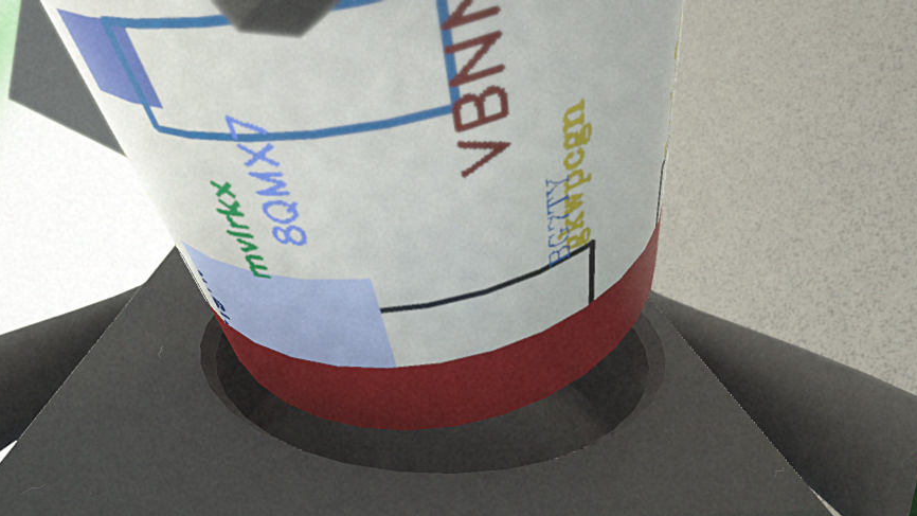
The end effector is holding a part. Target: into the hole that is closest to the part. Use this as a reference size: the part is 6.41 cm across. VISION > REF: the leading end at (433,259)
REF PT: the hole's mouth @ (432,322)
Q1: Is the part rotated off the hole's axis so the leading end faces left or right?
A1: right
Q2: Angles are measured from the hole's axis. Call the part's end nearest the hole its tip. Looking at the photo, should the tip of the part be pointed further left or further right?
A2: It should be pointed further left.
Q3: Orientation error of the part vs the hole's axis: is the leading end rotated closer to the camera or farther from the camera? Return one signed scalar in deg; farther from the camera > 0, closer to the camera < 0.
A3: 18.7
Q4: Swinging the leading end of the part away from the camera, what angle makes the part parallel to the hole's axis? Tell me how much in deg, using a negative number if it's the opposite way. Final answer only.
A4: -18.7
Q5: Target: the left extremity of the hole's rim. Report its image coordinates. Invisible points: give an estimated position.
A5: (224,317)
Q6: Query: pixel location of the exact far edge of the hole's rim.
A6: (433,246)
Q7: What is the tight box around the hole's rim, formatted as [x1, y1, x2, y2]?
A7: [215, 246, 650, 460]
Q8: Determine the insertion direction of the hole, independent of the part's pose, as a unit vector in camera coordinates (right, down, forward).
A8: [-0.02, 0.91, 0.42]
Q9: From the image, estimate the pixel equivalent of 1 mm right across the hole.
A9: 6.2
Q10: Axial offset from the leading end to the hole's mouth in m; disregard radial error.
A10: 0.0109 m
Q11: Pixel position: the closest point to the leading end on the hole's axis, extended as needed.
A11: (433,259)
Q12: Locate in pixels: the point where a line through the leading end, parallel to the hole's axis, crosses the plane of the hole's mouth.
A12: (431,322)
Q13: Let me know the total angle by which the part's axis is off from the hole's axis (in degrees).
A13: 21.1°
